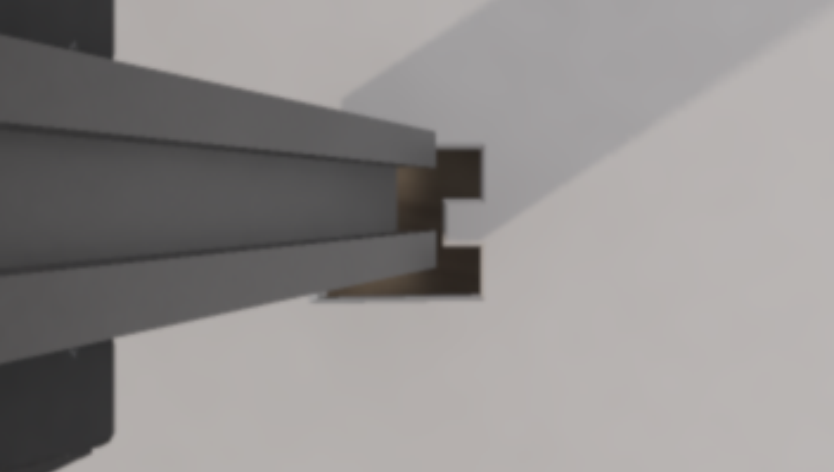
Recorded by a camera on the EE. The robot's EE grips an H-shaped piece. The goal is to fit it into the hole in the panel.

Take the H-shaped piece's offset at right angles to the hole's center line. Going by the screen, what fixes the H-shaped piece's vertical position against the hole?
Bring it lower
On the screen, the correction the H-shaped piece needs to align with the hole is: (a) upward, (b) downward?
(b) downward
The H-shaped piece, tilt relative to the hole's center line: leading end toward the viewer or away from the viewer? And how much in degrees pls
2° away
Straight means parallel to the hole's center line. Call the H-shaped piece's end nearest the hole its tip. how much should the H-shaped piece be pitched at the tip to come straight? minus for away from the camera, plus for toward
+2°
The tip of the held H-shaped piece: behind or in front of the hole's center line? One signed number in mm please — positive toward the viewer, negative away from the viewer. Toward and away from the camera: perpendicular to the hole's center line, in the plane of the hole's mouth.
-3.7
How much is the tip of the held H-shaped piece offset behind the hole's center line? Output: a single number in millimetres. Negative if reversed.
3.7
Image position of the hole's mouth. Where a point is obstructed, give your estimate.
(398, 222)
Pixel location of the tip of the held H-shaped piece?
(360, 199)
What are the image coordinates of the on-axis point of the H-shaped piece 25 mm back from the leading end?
(277, 199)
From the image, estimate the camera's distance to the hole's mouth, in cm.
16.3 cm
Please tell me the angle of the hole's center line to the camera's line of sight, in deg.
19
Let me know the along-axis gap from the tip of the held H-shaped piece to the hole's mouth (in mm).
2.9
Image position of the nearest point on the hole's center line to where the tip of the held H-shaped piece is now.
(390, 223)
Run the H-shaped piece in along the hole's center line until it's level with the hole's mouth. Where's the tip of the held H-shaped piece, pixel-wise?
(369, 199)
